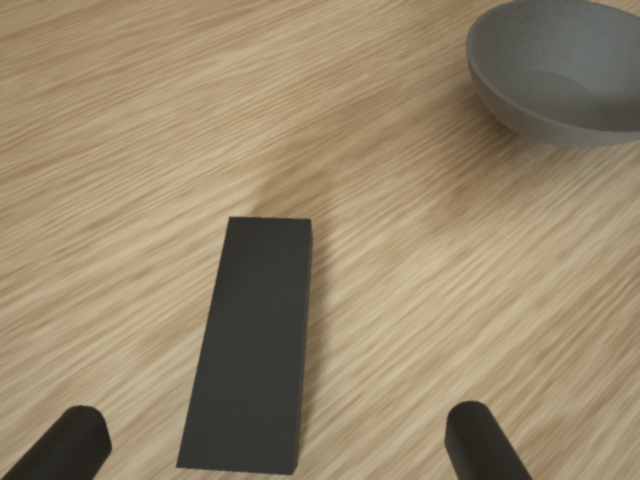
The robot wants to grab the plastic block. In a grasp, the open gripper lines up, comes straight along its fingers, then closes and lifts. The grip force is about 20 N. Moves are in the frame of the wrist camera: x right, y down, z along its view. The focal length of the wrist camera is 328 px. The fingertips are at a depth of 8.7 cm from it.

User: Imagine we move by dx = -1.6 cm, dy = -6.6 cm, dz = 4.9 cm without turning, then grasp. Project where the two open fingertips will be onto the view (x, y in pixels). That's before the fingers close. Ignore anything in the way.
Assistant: (146, 203) and (358, 199)

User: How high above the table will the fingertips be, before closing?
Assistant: 4.3 cm

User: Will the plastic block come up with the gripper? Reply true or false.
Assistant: false
